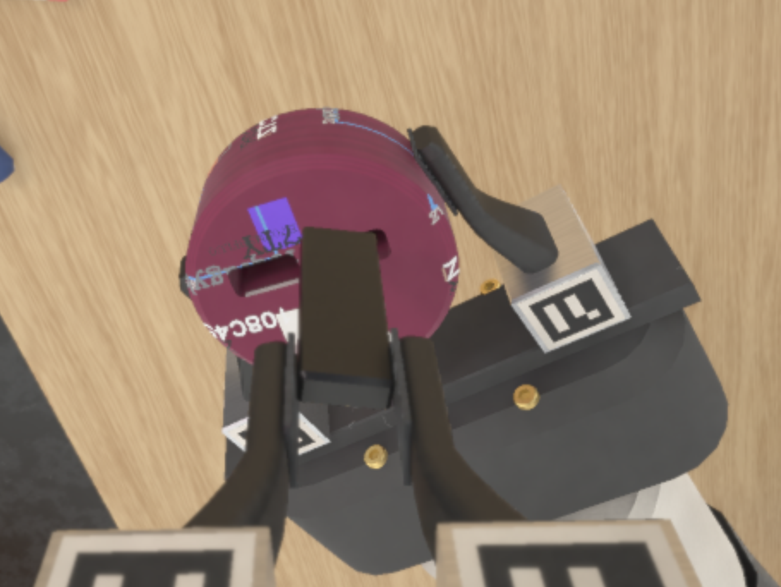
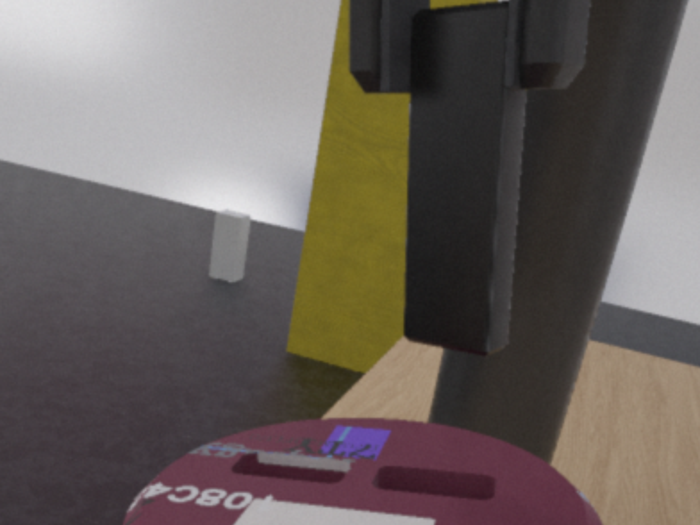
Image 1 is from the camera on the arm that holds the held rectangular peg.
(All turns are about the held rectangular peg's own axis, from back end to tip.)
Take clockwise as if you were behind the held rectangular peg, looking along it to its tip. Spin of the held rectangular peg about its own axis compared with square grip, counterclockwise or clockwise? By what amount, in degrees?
Clockwise, 10 degrees
